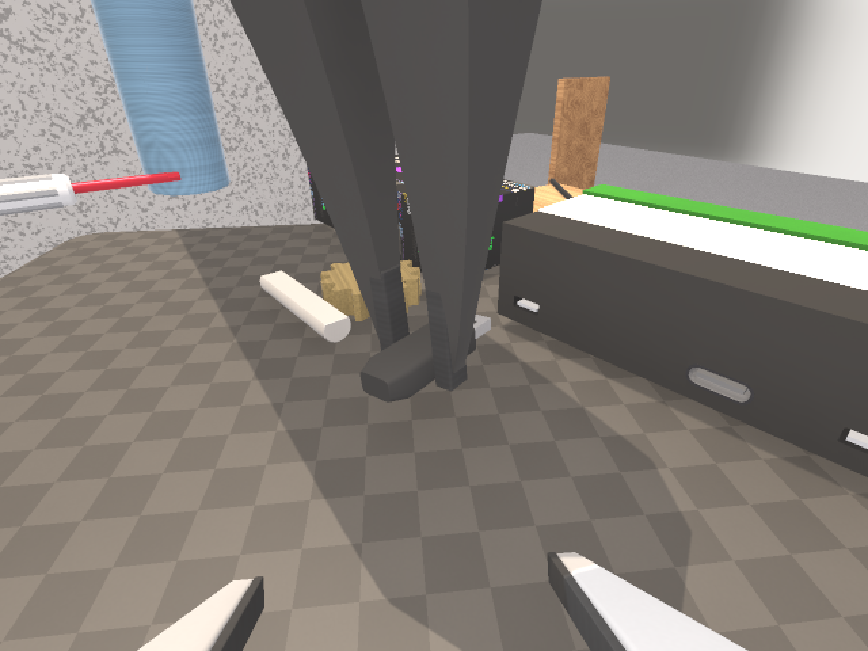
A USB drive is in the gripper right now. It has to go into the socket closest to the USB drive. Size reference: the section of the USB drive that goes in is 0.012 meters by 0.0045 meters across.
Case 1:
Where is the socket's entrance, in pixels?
(525, 305)

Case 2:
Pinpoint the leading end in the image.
(477, 319)

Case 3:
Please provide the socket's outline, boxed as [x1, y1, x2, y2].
[513, 295, 539, 316]

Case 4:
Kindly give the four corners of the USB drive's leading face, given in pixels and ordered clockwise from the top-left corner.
(464, 310), (491, 317), (491, 329), (464, 321)

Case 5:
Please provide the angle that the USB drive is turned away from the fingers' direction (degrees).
90°

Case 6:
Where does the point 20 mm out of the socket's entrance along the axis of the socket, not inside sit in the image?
(493, 322)

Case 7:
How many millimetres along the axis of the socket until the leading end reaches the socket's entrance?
29 mm

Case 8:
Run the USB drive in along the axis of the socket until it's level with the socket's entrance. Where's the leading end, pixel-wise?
(526, 295)

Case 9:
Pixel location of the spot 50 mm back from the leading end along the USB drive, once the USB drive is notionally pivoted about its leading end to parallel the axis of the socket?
(363, 375)

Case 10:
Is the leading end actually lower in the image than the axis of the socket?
No

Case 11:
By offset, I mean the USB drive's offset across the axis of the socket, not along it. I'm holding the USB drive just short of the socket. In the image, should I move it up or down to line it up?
down

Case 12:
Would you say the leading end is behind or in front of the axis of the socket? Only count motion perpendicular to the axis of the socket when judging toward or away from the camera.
In front

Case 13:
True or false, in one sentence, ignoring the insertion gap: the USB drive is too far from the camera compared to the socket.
False, it is not too far from the camera.

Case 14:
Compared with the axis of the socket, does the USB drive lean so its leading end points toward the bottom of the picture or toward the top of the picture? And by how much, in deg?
Up, 5°

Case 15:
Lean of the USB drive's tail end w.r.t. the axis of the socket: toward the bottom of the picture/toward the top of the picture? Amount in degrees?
Down, 5°

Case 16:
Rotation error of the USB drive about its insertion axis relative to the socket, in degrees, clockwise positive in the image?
-6

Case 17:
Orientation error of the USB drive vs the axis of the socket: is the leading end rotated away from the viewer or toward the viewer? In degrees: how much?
Away, 6°

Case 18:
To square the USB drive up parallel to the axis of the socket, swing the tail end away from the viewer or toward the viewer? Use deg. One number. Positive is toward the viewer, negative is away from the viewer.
-6

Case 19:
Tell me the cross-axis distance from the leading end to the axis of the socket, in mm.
4 mm
